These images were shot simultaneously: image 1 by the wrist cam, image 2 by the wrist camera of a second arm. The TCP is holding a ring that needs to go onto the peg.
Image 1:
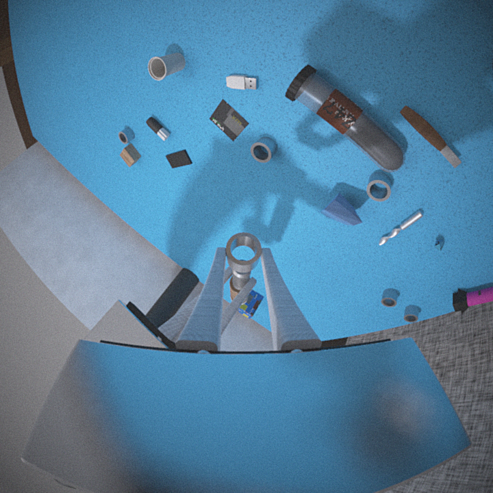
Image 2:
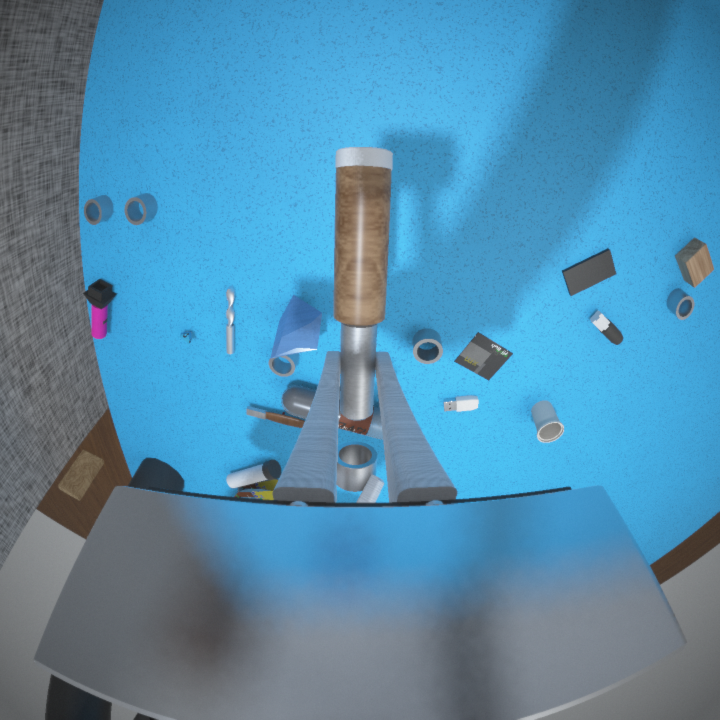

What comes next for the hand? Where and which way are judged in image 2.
It's lined up and straight, so guide it straight on.
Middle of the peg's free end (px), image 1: (241, 267)
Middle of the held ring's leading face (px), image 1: (242, 257)
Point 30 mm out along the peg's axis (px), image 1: (243, 255)
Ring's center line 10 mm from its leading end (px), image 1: (243, 252)
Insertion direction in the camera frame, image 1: [-0.04, 0.39, 0.92]
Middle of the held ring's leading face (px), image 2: (355, 454)
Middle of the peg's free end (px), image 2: (356, 413)
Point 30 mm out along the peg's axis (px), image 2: (355, 459)
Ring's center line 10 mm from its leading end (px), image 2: (354, 468)
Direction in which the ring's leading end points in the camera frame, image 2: [0.03, -0.92, -0.40]
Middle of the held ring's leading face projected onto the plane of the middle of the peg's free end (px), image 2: (356, 413)
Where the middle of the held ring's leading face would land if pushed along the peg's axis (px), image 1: (241, 267)
